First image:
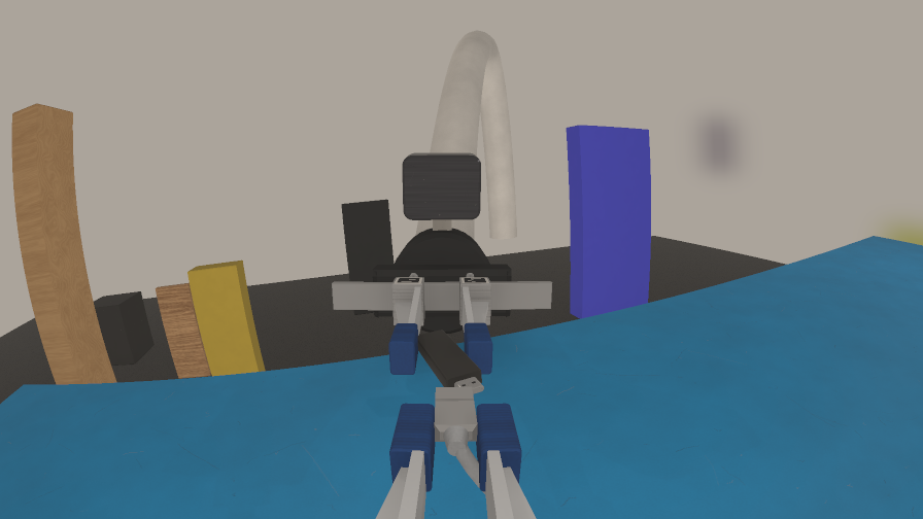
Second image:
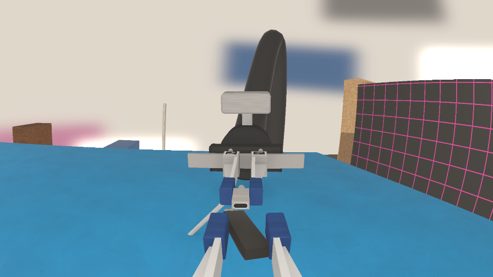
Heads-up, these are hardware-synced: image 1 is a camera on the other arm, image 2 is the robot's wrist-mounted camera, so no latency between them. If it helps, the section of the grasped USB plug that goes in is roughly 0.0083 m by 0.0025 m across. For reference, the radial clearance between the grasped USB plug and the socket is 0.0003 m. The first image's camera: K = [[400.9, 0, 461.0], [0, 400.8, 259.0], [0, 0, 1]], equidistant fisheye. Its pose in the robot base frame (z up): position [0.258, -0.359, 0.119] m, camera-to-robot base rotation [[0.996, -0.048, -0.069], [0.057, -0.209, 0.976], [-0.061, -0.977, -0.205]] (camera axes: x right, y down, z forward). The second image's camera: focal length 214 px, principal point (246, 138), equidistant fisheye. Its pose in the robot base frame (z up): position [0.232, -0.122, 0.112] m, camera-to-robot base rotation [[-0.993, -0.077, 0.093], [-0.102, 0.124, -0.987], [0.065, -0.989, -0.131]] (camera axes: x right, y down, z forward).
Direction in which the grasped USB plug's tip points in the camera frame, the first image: [0.37, 0.20, -0.91]
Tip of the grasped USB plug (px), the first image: (473, 391)
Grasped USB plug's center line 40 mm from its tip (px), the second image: (252, 244)
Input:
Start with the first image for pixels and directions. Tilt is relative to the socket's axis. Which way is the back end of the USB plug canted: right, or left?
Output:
It's canted left.
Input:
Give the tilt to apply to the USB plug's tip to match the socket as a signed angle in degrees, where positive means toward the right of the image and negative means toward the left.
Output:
-19°
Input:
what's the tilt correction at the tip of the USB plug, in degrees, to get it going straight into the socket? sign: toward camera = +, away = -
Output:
+5°
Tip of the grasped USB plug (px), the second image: (230, 210)
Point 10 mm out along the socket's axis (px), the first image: (453, 380)
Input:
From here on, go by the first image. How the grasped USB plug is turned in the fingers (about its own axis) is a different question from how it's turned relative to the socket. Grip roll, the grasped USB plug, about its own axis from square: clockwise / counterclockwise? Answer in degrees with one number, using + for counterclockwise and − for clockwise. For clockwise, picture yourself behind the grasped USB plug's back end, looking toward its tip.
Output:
-6
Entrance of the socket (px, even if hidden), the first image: (453, 394)
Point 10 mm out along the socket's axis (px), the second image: (240, 213)
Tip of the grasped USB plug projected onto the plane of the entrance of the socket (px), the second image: (230, 207)
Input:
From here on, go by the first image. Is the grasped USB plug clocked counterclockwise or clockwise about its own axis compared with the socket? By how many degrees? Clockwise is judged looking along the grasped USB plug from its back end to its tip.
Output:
Clockwise, 7°
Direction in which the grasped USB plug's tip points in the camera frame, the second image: [-0.33, -0.12, 0.94]
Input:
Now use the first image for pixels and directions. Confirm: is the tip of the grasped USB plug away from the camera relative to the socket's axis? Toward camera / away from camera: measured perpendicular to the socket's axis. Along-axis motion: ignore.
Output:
Yes
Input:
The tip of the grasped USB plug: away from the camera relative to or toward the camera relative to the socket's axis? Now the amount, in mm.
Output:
Away, 2 mm
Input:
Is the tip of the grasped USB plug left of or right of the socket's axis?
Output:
Right
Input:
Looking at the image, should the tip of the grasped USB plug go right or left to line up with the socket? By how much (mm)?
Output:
Left, 6 mm
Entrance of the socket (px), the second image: (240, 205)
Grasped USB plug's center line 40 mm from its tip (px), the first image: (435, 345)
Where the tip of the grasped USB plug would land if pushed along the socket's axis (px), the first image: (473, 397)
